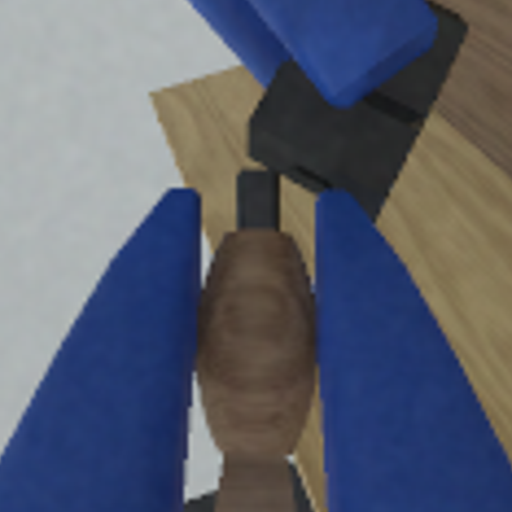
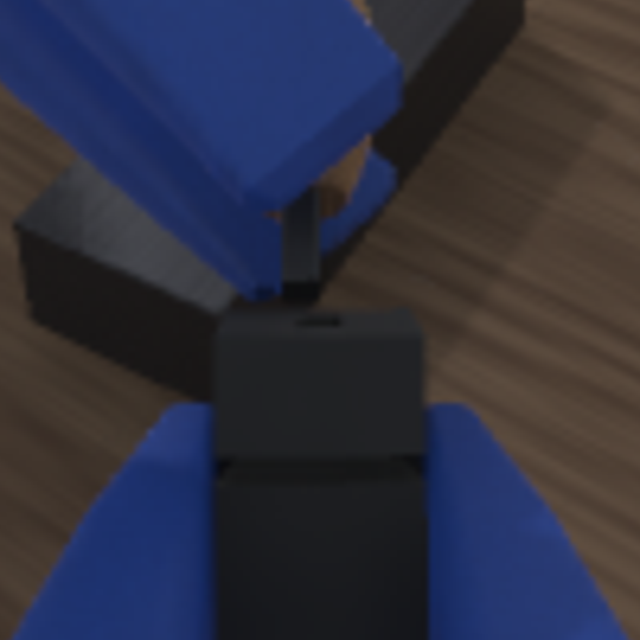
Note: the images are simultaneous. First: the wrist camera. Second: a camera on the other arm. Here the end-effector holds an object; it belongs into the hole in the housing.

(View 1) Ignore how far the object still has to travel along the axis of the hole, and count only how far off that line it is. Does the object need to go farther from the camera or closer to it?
Farther from the camera, by 0.9 mm.
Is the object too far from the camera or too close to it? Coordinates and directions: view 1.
Too close to the camera, by 0.9 mm.
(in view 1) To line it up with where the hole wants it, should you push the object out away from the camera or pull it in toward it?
Push out
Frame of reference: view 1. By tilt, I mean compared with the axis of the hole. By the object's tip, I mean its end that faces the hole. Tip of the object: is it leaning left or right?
Left.
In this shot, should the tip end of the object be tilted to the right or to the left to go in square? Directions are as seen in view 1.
It should be tilted to the right.
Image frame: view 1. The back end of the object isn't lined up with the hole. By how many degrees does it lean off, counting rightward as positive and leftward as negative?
+28.2°
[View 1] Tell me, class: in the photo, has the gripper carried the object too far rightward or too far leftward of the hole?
It has carried it too far leftward.
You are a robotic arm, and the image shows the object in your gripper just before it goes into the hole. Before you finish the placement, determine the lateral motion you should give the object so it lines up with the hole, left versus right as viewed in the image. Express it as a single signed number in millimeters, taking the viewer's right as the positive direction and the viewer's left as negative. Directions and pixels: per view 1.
+5.7 mm
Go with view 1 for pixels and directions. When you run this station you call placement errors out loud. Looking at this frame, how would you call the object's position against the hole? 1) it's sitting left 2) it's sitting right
1
